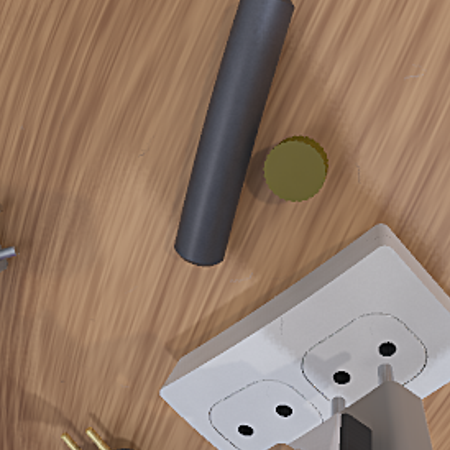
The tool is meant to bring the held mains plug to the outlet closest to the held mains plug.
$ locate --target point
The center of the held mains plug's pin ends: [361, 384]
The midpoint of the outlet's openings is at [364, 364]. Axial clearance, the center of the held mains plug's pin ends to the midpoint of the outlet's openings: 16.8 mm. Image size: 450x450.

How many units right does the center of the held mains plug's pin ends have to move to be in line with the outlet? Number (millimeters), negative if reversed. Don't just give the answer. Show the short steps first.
Leading end at [361, 384], outlet at [364, 364]
Gap along the axis ≈ 16.8 mm
Pushed straight in, it lands at [360, 356]
Its miss has a component of 3.4 px left
Scale that way ≈ 3.06 px/mm
Offset = 3.4 / 3.06 = 1.1 mm
So: 1.1
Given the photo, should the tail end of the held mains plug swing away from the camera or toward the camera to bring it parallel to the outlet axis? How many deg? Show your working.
Leading end at [361, 384]
10 mm back along its center line: [362, 406]
If it were straight, that would be at [361, 404]
The difference has a component of 2.2 px away from the camera
At about 2.59 px/mm, that's 2.2 / 2.59 = 0.8 mm
Its tail end leans asin(0.8 / 10) = 5° that way, so its leading end points toward the camera
So: 5 degrees toward
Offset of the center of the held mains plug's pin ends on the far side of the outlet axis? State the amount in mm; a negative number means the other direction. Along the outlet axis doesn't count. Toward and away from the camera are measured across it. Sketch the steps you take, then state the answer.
Leading end at [361, 384], outlet at [364, 364]
Gap along the axis ≈ 16.8 mm
Pushed straight in, it lands at [360, 356]
Its miss has a component of 7.9 px toward the camera
Scale that way ≈ 2.4 px/mm
Offset = 7.9 / 2.4 = 3.3 mm
So: -3.3
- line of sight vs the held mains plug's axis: 41 degrees
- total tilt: 5 degrees
